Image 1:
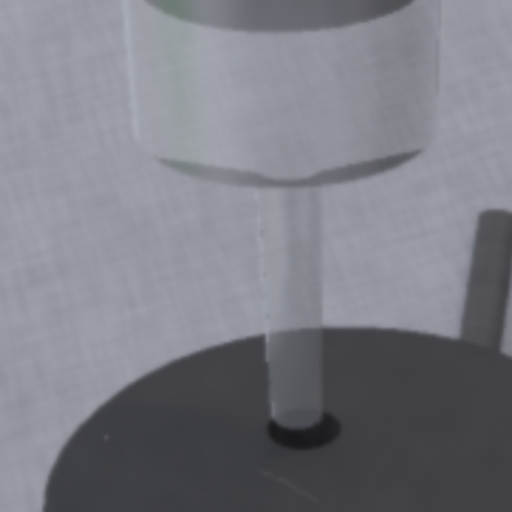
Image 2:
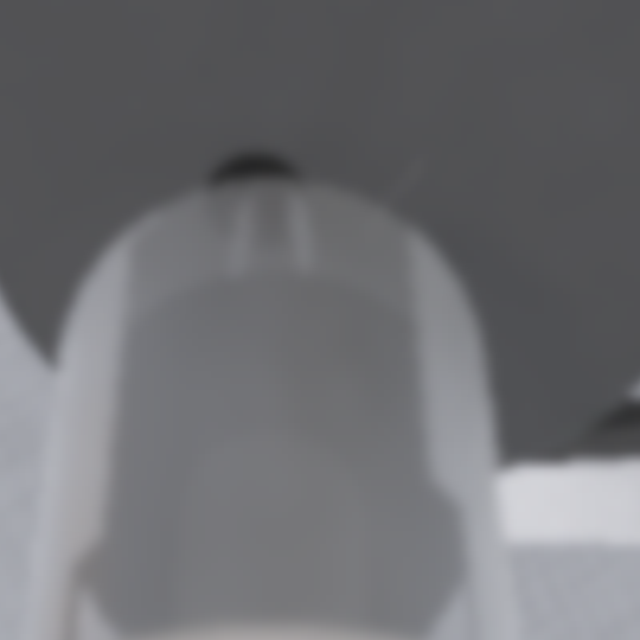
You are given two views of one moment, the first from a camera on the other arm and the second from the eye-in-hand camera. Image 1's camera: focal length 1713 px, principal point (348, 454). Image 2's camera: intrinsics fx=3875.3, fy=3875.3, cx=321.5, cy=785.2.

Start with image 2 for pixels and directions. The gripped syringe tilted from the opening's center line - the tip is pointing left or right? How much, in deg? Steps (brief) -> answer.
Tip at (272, 218)
30 mm back along its center line: (272, 457)
If it were straight, that would be at (262, 458)
The difference has a component of 9.3 px right
At about 23.91 px/mm, that's 9.3 / 23.91 = 0.4 mm
Its tail end leans asin(0.4 / 30) = 1° that way, so its tip points left
Answer: left, 1°
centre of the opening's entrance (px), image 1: (303, 428)
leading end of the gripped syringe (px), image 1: (297, 414)
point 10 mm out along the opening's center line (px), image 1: (300, 301)
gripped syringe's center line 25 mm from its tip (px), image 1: (286, 63)
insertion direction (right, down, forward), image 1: [0.01, 0.82, 0.57]
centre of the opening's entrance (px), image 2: (256, 201)
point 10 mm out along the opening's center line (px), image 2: (252, 272)
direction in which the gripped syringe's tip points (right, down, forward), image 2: [-0.01, -0.46, 0.89]
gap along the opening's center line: 1.7 mm
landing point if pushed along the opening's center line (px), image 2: (272, 207)
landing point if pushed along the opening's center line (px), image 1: (297, 434)
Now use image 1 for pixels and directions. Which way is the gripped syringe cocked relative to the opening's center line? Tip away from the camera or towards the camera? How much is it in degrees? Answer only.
away, 1°
